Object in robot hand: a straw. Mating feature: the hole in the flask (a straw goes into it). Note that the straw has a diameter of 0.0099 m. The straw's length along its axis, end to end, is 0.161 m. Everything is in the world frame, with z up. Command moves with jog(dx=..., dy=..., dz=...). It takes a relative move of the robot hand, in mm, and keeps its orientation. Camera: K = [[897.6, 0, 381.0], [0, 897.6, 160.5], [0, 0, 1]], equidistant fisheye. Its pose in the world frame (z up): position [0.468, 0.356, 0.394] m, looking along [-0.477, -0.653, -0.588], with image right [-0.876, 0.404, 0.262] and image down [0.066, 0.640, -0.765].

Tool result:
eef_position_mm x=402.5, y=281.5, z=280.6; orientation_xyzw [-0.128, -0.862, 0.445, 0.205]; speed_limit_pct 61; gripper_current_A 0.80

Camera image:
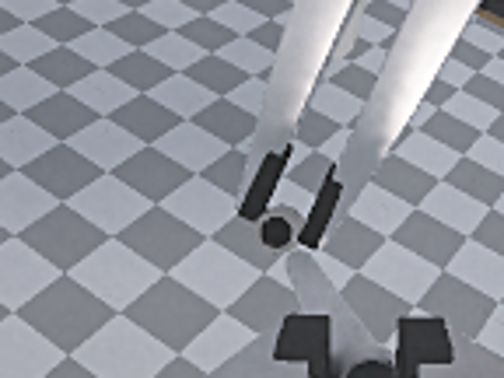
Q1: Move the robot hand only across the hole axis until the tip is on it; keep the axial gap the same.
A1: jog(dx=6.9, dy=-9.8, dz=5.4)
